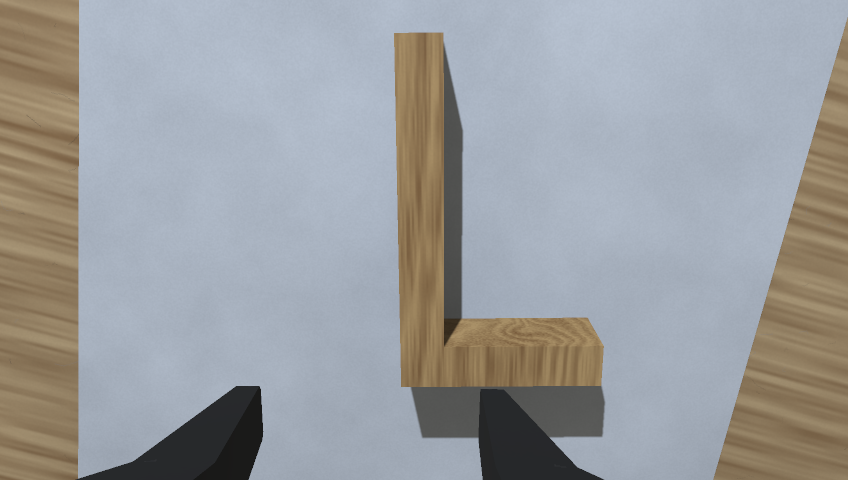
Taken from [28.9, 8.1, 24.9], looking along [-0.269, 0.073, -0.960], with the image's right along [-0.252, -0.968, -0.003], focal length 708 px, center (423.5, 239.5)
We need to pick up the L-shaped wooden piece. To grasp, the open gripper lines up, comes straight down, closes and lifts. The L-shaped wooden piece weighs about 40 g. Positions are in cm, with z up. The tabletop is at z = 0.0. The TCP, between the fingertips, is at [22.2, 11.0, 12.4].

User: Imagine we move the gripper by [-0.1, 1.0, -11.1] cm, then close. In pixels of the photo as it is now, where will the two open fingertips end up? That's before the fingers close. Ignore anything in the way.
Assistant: [307, 256] and [430, 258]

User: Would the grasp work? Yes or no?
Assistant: No
